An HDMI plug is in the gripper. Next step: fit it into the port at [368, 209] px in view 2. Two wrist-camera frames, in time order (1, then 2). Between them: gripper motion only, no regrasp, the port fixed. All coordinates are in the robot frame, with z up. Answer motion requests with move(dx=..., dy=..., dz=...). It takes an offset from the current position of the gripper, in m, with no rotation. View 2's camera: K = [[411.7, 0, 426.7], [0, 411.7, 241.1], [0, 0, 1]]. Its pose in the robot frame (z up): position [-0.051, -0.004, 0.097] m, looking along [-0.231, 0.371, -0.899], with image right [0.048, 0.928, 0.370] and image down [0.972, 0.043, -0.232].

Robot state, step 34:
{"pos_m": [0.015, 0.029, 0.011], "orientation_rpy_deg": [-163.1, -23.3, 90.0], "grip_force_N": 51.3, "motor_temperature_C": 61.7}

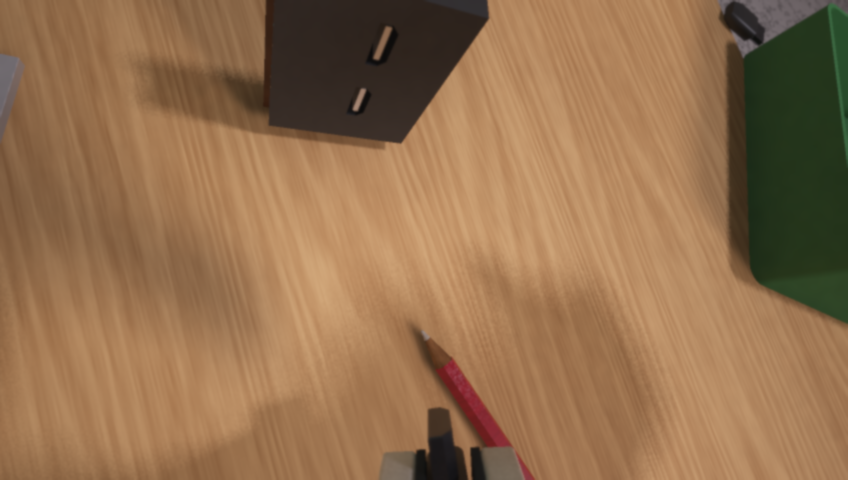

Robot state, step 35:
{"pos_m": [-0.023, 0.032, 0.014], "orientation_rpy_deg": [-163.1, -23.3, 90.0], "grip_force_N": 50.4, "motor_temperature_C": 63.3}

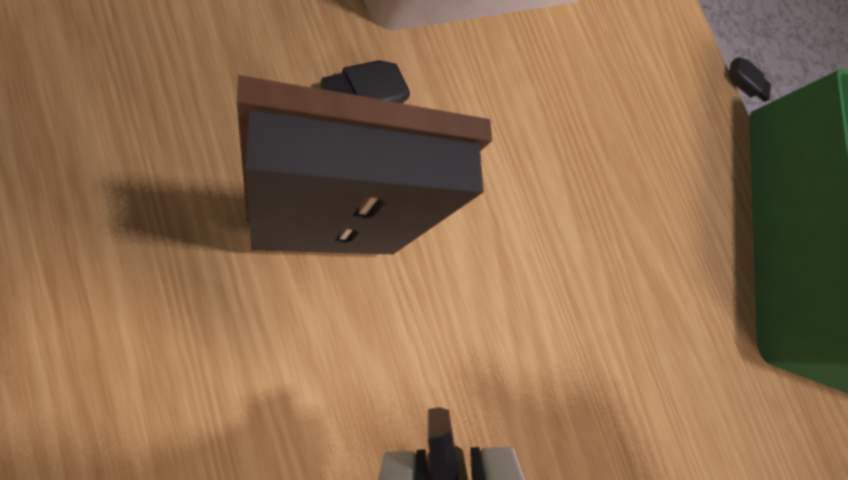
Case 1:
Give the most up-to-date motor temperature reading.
63.3 C
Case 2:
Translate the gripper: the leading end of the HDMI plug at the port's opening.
move(dx=-0.043, dy=-0.012, dz=-0.005)
